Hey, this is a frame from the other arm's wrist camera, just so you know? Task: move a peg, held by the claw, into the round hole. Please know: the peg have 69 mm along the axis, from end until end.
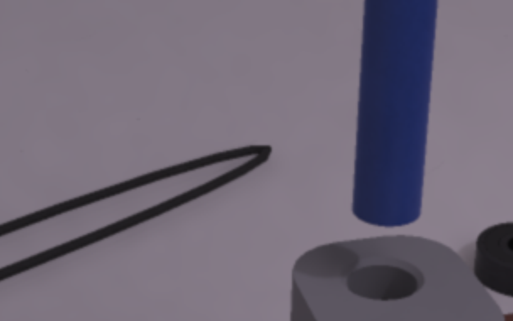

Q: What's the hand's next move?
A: It's lined up and straight, so guide it straight in.
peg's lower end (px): (386, 210)
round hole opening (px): (382, 277)
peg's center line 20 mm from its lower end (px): (395, 81)
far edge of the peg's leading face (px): (387, 194)
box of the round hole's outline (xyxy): [346, 259, 418, 296]
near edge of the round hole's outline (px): (381, 296)
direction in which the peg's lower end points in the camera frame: [-0.10, 0.93, 0.36]
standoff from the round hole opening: 11.2 mm
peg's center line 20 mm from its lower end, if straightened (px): (395, 81)
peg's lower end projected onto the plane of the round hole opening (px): (382, 278)
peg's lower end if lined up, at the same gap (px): (387, 210)
